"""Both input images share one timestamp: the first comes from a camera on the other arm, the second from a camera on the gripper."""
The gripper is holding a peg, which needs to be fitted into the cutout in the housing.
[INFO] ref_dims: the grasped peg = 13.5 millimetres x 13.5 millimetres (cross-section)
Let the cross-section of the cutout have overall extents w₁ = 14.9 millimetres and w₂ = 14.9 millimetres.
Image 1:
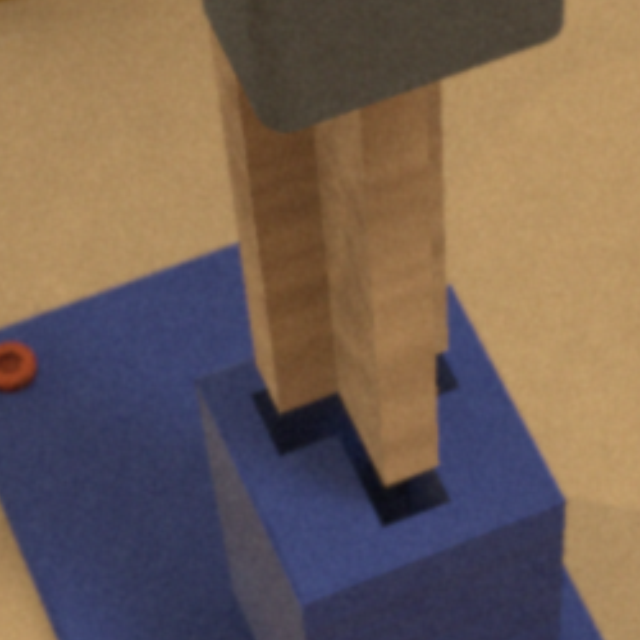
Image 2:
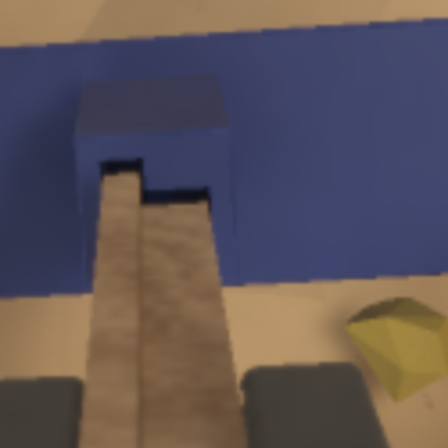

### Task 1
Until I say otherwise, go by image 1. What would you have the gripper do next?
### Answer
It's lined up and straight, so push it straight in.
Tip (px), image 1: [375, 403]
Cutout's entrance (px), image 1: [378, 436]
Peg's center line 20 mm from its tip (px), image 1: [364, 247]
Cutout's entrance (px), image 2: [156, 209]
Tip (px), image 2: [157, 220]
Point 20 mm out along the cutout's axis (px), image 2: [159, 261]
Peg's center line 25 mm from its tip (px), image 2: [160, 292]
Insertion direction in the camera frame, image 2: [0.04, -0.21, 0.98]
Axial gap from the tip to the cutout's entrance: 4.8 mm
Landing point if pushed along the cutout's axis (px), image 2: [156, 209]
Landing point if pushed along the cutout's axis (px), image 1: [378, 436]
